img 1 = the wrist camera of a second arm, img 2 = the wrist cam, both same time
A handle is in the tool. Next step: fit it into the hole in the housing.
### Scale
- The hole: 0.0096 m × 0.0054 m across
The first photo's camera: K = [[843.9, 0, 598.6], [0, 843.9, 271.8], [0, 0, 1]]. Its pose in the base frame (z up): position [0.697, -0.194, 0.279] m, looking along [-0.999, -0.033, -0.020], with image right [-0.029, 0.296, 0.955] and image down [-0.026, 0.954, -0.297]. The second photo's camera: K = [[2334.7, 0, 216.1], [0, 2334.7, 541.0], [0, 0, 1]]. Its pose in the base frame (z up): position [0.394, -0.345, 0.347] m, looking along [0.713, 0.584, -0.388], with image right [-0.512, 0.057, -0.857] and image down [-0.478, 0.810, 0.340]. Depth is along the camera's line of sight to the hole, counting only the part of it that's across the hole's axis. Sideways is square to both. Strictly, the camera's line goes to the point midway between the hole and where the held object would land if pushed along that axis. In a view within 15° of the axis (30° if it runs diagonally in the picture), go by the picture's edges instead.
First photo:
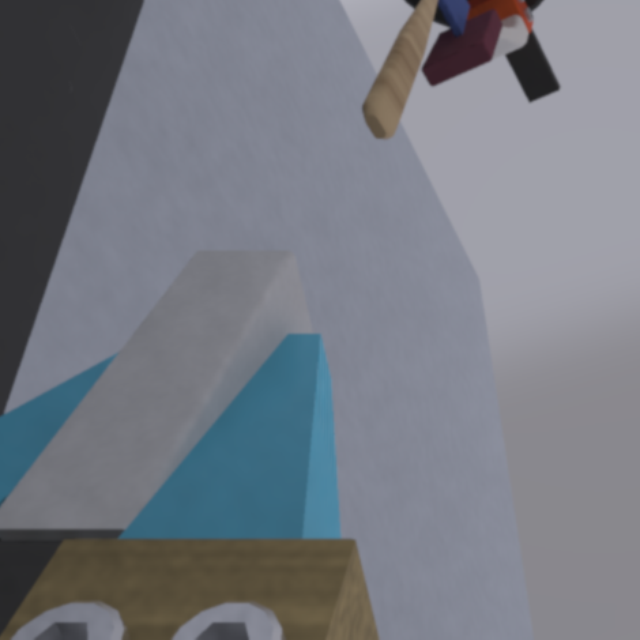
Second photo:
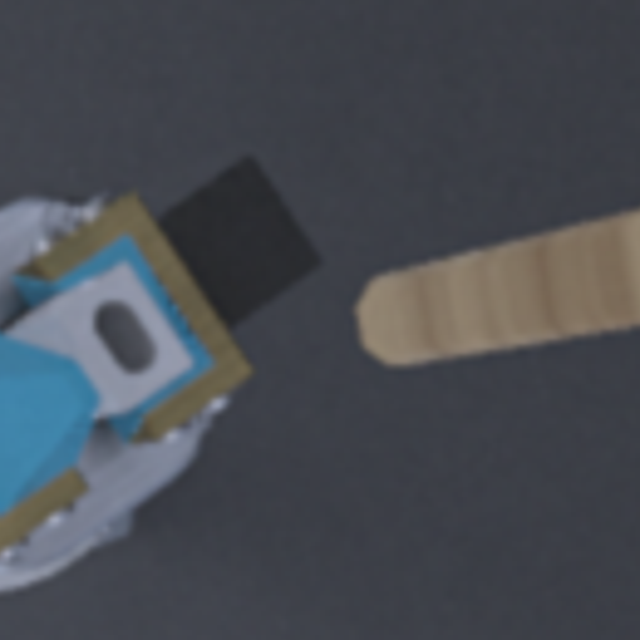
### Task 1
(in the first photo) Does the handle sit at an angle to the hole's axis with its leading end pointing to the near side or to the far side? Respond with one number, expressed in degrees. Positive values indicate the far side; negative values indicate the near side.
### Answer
-5
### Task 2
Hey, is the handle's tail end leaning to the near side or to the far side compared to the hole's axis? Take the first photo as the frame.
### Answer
far side
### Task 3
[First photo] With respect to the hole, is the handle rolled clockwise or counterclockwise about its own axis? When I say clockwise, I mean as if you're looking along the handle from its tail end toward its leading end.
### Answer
clockwise
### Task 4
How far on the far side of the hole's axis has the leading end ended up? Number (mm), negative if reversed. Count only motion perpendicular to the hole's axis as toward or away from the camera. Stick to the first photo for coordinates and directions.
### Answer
8.5
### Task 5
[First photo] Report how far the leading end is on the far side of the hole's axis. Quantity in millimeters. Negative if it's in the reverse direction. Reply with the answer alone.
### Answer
8.5
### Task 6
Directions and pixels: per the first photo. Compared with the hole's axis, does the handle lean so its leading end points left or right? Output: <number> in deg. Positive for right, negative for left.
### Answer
2
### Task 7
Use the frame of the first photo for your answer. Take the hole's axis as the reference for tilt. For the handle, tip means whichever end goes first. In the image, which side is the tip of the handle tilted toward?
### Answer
Right
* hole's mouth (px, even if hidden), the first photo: (259, 308)
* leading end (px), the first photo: (375, 127)
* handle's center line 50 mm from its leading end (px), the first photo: (408, 51)
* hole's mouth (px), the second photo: (124, 337)
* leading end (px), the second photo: (371, 324)
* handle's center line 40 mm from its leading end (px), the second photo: (594, 277)
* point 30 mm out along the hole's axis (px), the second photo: (189, 313)
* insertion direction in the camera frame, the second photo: [-0.27, 0.00, 0.96]
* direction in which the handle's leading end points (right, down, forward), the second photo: [-0.36, 0.00, 0.93]
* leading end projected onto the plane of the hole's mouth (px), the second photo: (185, 374)
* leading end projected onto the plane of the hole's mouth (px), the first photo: (242, 364)
